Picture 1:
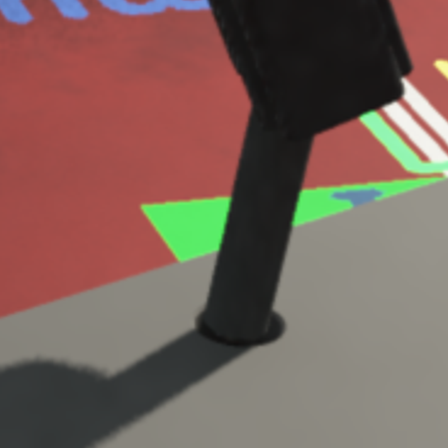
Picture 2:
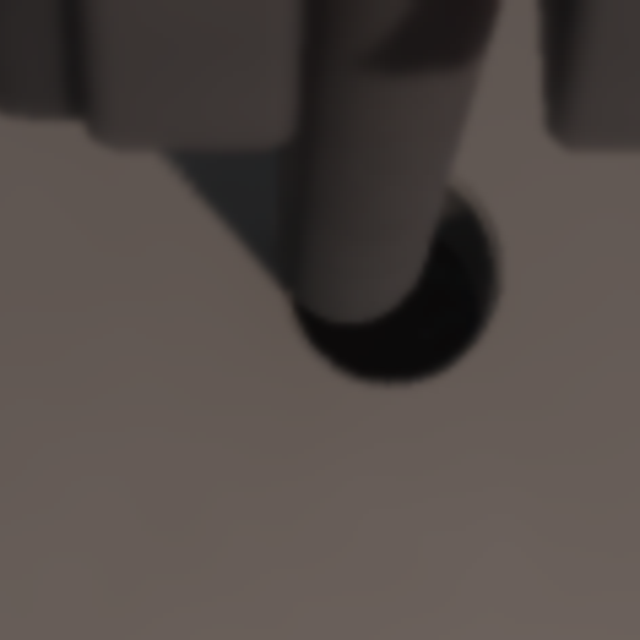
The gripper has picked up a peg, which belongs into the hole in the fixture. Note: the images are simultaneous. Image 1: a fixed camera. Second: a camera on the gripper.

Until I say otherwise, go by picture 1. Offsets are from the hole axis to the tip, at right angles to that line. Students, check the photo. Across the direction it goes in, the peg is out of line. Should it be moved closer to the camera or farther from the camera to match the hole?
Farther
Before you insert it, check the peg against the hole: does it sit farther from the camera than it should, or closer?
Closer
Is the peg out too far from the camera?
No
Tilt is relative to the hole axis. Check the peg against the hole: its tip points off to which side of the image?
Left
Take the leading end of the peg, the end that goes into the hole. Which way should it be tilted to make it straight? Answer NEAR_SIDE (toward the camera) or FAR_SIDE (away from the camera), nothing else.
FAR_SIDE
